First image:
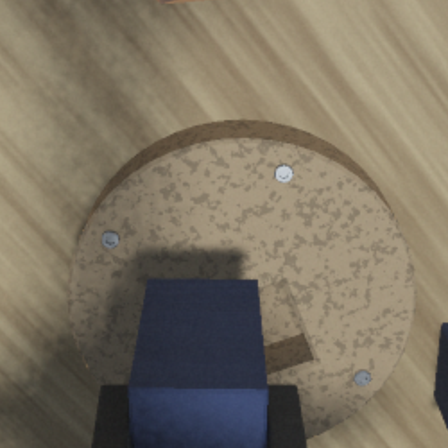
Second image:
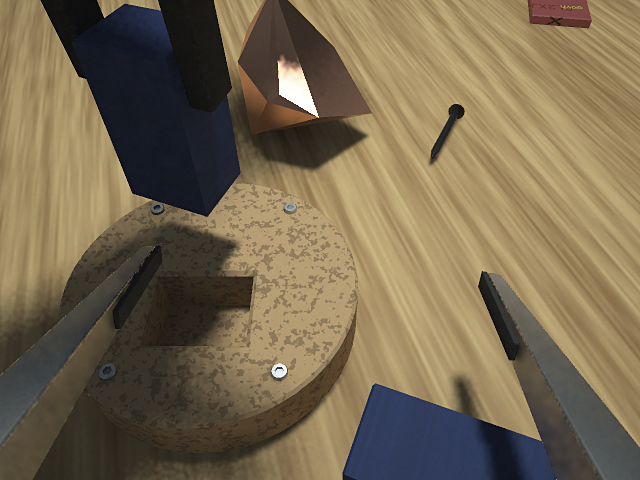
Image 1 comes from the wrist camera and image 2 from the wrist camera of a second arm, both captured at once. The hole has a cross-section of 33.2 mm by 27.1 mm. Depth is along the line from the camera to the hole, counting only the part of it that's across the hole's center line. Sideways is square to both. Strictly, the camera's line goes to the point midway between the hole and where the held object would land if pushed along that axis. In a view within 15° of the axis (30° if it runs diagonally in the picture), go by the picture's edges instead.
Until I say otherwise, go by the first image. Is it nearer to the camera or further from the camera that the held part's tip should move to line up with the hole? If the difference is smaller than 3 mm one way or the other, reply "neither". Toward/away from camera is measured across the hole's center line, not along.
Further

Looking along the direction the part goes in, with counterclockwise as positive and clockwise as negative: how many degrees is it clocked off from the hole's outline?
-22°

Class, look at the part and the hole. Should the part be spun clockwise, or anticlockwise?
anticlockwise

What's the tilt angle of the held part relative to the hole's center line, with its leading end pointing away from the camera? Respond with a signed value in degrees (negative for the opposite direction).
0

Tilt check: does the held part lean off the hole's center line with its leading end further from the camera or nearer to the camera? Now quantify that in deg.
0°

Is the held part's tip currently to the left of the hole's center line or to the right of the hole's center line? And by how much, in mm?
Left, 11.4 mm

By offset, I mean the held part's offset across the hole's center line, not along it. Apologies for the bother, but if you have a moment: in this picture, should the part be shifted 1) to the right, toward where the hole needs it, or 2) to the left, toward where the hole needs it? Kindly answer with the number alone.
1
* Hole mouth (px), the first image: (245, 342)
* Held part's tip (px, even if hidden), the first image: (202, 315)
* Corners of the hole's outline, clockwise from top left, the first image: (175, 322), (283, 284), (314, 361), (209, 396)
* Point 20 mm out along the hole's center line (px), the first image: (247, 377)
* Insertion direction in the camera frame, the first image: [0.05, -0.42, 0.91]
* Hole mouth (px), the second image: (198, 307)
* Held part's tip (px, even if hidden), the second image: (188, 184)
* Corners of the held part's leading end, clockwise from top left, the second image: (170, 156), (238, 175), (207, 216), (136, 194)
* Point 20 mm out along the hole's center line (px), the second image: (185, 269)
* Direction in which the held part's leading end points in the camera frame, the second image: [0.02, 0.66, 0.75]
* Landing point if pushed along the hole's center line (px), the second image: (205, 245)
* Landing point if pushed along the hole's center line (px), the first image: (204, 267)

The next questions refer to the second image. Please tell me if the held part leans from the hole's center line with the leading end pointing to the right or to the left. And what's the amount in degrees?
0°

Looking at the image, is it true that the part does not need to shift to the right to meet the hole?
Yes

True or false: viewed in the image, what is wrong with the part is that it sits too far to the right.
True
